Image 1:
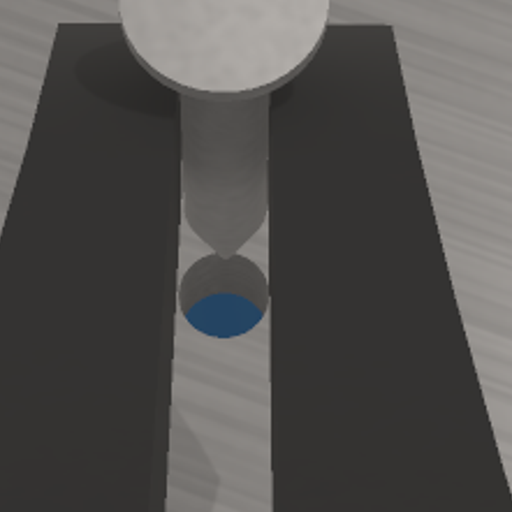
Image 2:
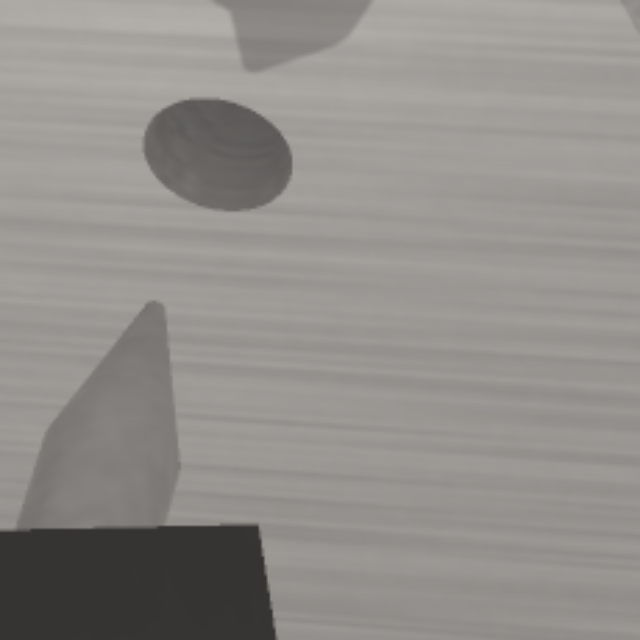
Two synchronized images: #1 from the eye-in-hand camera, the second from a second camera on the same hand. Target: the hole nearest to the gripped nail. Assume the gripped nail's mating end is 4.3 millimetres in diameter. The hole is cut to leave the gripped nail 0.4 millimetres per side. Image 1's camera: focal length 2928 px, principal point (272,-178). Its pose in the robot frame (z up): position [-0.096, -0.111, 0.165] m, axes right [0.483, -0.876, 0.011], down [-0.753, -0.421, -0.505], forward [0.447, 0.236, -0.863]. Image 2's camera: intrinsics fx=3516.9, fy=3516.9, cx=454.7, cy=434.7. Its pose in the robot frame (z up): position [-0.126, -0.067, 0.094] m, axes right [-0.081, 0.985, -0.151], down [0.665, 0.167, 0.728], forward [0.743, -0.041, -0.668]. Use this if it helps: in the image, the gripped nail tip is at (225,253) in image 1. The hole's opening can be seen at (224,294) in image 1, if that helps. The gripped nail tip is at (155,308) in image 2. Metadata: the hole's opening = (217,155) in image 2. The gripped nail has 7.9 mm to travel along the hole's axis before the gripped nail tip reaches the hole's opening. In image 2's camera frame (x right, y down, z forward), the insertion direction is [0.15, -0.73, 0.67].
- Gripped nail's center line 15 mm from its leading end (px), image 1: (225,138)
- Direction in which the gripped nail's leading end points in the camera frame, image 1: [-0.01, 0.51, 0.86]
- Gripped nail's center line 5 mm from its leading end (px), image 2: (121,422)
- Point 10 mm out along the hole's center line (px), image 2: (155,370)
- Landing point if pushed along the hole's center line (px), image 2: (204,140)
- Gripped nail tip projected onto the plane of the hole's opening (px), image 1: (226,307)

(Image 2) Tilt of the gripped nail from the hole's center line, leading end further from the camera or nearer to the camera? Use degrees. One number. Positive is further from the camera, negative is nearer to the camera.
0.0

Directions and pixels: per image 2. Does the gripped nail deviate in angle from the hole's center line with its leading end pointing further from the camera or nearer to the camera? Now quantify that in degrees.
0.0°

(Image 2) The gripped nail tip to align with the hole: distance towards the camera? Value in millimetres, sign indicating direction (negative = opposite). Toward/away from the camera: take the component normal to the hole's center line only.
-0.5

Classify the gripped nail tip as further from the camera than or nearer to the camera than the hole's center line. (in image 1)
Nearer

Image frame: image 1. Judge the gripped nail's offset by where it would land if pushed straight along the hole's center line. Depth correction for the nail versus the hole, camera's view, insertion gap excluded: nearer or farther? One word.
farther
